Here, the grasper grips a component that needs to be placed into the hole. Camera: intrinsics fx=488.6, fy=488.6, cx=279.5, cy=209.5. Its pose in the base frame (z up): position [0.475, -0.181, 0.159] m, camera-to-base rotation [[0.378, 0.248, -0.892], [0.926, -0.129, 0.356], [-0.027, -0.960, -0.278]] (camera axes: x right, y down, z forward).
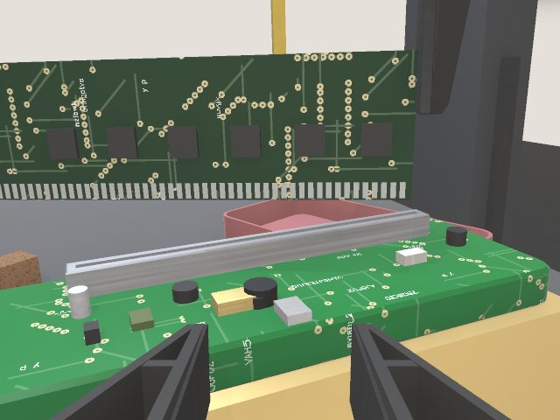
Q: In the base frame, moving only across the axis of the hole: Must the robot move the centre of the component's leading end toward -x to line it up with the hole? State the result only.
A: Yes
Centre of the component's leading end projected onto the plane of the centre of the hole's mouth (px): [199, 261]
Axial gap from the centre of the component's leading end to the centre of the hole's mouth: 15 mm

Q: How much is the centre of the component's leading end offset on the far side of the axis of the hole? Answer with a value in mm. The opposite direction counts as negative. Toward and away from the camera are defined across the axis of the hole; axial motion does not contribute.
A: -16
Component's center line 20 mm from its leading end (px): [187, 111]

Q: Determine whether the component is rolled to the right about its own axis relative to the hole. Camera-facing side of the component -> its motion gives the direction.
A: No

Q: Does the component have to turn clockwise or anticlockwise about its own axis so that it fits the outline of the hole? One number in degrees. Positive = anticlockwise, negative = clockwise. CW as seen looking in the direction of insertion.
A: 28
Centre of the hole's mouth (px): [268, 235]

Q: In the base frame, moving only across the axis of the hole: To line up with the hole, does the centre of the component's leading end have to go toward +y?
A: Yes

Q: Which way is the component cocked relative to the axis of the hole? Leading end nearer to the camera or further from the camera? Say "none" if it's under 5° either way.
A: none
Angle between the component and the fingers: 0°

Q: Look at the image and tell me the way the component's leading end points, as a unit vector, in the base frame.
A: [0.00, 0.00, -1.00]

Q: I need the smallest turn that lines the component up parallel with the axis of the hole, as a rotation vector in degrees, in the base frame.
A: [0, 0, 0]
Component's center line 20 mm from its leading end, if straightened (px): [187, 111]
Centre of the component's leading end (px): [194, 199]
